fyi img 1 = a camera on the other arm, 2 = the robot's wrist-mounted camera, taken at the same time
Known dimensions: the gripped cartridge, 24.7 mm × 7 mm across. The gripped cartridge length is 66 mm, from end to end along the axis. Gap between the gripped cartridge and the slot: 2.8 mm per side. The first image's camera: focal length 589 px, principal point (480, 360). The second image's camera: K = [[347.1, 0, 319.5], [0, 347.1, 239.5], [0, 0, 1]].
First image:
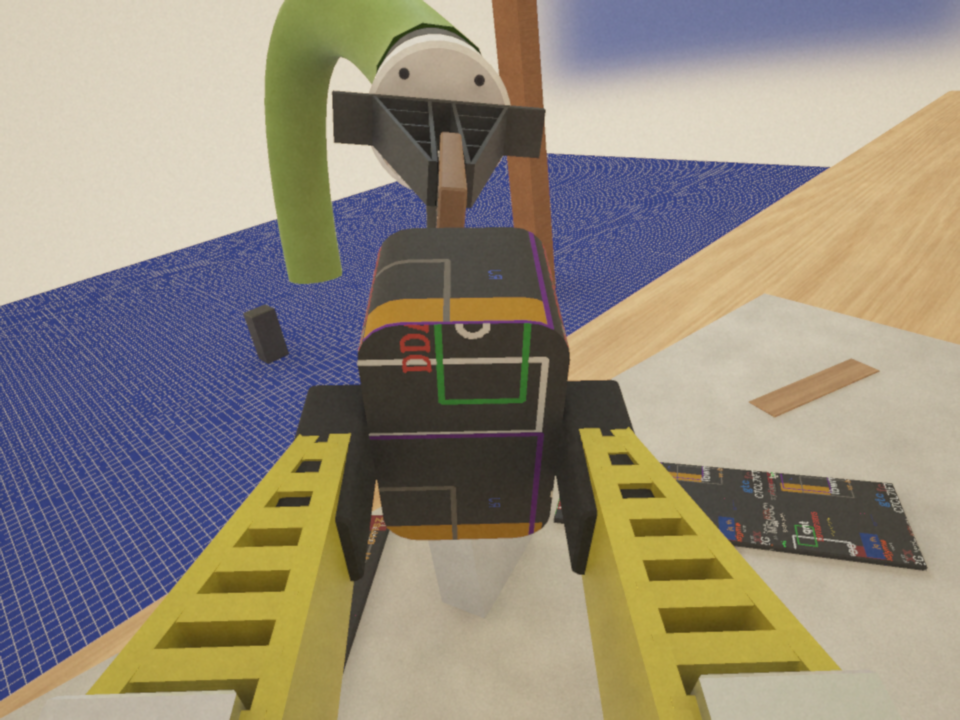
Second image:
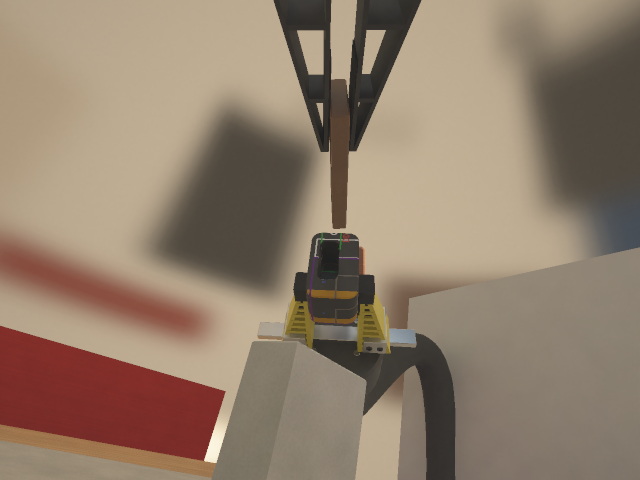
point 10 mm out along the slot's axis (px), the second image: (328, 248)
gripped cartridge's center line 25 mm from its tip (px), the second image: (338, 176)
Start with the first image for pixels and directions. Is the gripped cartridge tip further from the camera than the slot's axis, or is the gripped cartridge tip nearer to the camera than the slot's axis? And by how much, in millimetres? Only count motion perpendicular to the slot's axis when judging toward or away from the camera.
further, 0.2 mm
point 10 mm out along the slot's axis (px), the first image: (478, 303)
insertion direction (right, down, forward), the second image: [0.05, 0.68, 0.73]
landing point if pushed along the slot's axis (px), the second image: (338, 259)
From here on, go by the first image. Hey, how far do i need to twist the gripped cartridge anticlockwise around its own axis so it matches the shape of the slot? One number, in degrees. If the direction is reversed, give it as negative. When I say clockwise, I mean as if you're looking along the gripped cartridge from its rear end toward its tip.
-5
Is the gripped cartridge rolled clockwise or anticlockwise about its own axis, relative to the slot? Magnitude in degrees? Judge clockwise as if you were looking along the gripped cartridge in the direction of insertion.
anticlockwise, 5°
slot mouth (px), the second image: (328, 259)
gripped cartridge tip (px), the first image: (450, 236)
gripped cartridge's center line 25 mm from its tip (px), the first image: (449, 206)
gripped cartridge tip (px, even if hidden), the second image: (338, 210)
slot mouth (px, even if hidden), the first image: (479, 331)
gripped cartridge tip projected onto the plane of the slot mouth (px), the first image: (448, 332)
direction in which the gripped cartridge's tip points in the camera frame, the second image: [0.04, 0.58, 0.82]
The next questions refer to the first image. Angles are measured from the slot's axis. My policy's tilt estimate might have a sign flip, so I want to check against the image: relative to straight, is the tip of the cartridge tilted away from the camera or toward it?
The tip is tilted toward the camera.
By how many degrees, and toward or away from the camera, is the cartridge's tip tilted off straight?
7 degrees, toward the camera.
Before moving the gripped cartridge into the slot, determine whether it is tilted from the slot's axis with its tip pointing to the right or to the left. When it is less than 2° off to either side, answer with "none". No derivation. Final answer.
none
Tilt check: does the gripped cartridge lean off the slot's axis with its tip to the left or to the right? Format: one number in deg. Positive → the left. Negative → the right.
-1
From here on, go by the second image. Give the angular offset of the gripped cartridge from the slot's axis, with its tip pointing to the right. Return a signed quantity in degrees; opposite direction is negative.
0
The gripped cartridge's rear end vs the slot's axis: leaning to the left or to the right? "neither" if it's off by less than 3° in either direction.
neither
